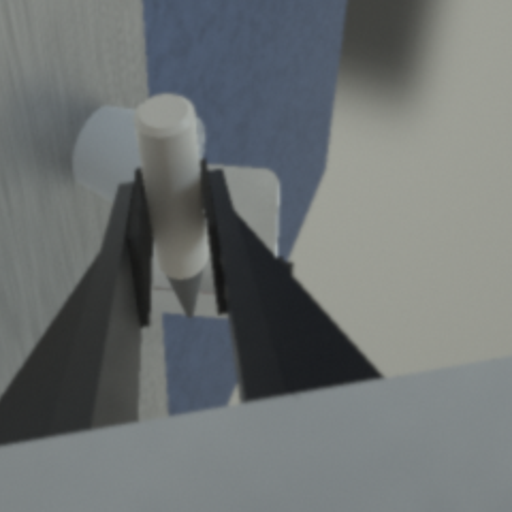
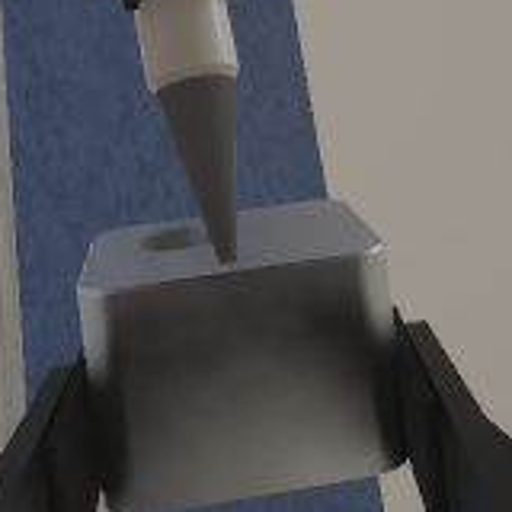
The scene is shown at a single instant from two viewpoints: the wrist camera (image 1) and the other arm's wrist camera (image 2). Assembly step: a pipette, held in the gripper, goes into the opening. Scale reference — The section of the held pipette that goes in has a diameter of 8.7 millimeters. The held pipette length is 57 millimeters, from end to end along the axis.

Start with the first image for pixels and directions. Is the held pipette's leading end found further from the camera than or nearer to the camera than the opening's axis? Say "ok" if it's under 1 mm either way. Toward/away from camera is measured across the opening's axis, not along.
Nearer
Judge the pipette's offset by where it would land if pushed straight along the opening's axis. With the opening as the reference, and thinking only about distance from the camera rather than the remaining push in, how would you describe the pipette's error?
Closer to the camera than the target
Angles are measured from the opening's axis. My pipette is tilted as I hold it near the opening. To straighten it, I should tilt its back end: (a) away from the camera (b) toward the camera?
b
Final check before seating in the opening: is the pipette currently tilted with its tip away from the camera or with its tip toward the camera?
It is tilted with its tip 20° toward the camera.
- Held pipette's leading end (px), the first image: (190, 313)
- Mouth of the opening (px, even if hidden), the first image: (181, 206)
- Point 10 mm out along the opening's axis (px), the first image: (178, 191)
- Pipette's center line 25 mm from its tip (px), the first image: (180, 237)
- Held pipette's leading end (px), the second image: (228, 263)
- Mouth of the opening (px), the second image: (180, 238)
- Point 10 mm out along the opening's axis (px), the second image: (170, 159)
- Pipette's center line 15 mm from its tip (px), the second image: (201, 120)
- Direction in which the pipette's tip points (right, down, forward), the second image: [0.21, 0.94, -0.29]
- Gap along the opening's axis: 0.23 cm
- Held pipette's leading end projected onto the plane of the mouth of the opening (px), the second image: (231, 285)
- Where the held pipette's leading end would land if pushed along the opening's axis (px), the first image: (190, 316)
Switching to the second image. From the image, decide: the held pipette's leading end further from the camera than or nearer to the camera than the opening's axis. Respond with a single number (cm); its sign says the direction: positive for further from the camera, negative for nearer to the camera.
-2.28
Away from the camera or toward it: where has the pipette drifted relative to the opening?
Toward it
